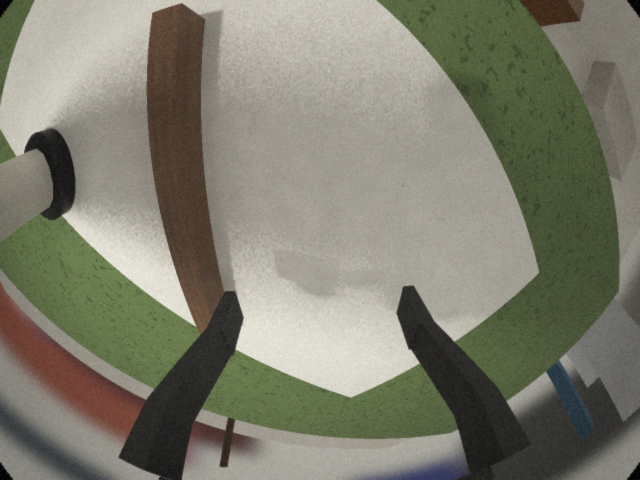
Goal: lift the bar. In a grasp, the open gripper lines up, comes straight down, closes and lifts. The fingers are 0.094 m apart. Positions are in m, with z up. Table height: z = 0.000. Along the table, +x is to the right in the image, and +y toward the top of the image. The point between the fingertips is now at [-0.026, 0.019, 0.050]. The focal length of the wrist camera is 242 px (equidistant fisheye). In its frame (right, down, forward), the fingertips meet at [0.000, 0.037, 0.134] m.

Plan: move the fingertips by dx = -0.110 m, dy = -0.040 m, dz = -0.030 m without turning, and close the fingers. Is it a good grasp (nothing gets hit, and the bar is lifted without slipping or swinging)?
Yes

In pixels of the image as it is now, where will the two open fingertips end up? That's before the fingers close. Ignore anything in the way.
[147, 304] and [239, 311]

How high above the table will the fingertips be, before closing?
0.020 m

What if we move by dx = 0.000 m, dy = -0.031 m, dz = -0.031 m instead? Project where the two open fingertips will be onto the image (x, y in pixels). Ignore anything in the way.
[257, 305] and [380, 301]

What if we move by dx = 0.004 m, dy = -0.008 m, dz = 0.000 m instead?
[248, 314] and [402, 309]

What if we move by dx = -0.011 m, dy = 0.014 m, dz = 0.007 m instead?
[214, 295] and [389, 292]
